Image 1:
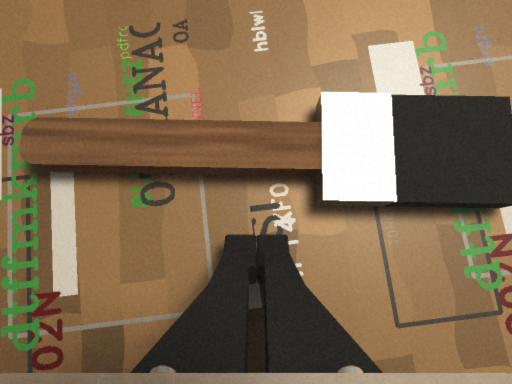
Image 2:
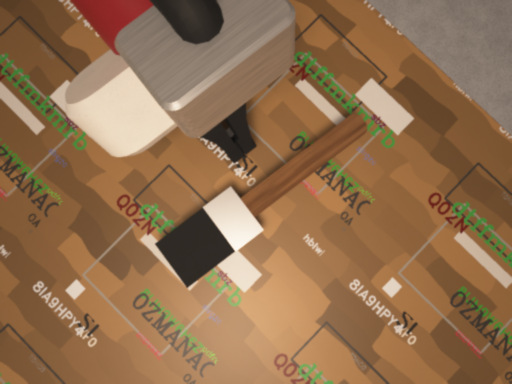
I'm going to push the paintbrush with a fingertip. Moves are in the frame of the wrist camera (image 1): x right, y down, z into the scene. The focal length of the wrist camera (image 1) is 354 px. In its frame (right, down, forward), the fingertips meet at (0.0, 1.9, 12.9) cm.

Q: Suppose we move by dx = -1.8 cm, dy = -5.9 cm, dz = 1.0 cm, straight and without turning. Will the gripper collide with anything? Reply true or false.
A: true
